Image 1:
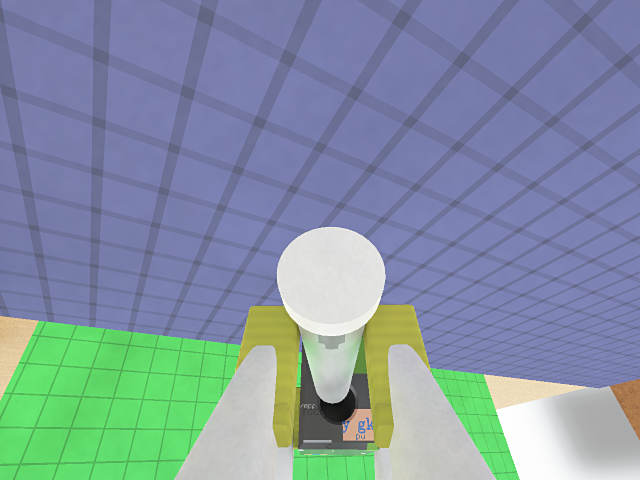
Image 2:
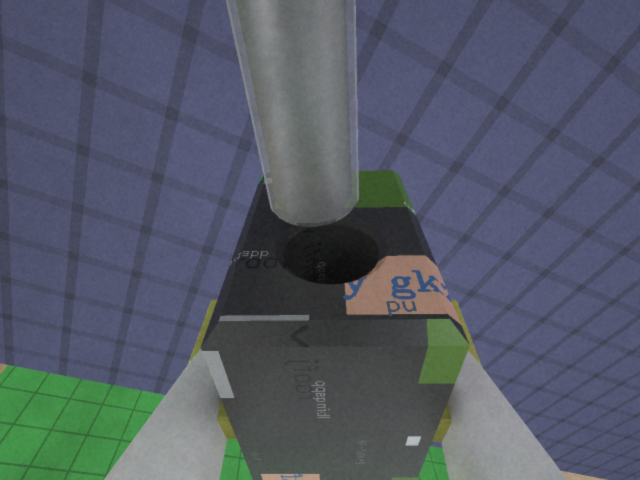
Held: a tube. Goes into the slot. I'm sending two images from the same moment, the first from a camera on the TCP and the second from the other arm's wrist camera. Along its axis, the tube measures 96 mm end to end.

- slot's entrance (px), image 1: (337, 401)
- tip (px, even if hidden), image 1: (332, 384)
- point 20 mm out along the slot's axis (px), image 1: (342, 390)
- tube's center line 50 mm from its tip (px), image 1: (331, 351)
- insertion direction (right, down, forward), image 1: [-0.03, 0.58, 0.82]
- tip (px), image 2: (314, 202)
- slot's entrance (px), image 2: (331, 245)
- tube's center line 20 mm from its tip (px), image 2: (297, 55)
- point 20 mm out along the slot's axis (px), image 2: (329, 102)
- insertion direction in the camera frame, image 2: [0.03, 0.80, 0.59]
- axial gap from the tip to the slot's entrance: 4.2 mm
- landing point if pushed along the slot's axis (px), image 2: (315, 225)
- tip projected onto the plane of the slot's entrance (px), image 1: (331, 387)
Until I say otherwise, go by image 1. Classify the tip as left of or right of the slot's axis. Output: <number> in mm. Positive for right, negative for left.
-2.4
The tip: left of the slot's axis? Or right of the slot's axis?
left
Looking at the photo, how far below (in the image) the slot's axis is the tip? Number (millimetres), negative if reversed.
-5.2
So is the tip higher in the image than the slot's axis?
yes
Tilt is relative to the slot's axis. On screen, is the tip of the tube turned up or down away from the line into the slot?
up
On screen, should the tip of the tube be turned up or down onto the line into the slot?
down
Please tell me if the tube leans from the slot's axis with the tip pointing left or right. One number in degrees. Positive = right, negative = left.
3
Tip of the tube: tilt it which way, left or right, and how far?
3° to the left
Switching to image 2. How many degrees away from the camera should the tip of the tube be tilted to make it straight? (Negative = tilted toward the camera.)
-2°
